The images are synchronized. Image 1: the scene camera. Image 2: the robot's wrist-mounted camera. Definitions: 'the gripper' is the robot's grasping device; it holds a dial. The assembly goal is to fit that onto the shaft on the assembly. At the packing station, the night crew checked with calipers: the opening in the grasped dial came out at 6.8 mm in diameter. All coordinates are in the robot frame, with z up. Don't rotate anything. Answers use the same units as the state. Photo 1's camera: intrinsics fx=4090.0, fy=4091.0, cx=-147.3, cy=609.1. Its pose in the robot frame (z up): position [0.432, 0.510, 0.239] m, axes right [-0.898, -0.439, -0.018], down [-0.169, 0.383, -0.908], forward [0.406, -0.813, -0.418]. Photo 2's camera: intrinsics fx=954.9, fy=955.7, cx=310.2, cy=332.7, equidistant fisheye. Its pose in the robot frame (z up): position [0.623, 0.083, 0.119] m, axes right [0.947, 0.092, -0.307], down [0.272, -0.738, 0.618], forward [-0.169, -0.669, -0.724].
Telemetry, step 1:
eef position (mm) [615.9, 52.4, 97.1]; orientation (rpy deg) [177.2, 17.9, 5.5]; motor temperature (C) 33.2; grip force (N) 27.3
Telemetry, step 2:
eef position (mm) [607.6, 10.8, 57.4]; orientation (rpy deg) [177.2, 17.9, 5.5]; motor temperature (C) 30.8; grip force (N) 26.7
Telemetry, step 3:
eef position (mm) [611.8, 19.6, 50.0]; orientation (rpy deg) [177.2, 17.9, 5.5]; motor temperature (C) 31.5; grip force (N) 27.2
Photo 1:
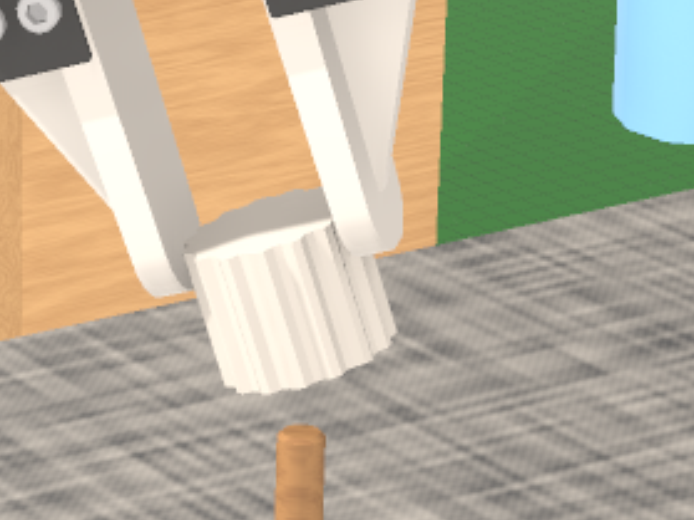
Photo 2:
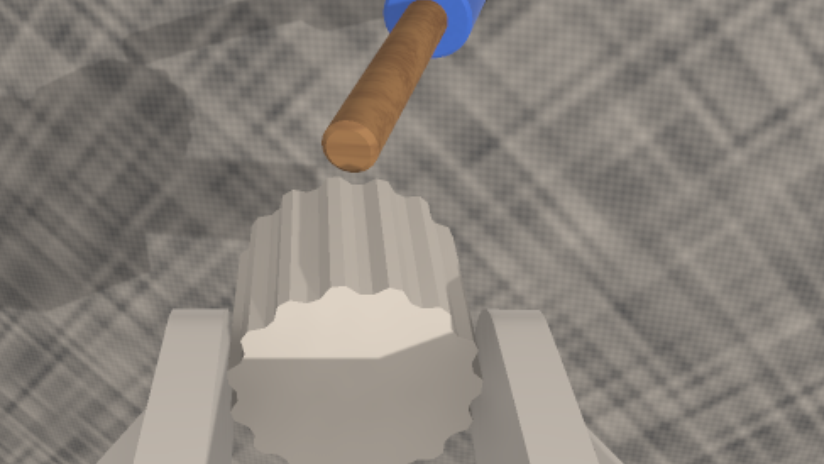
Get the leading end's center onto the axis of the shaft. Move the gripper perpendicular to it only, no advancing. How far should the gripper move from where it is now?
[-3.3, 11.7, 0.0]
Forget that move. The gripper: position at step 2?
[607.6, 10.8, 57.4]
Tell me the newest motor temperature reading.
31.5 C
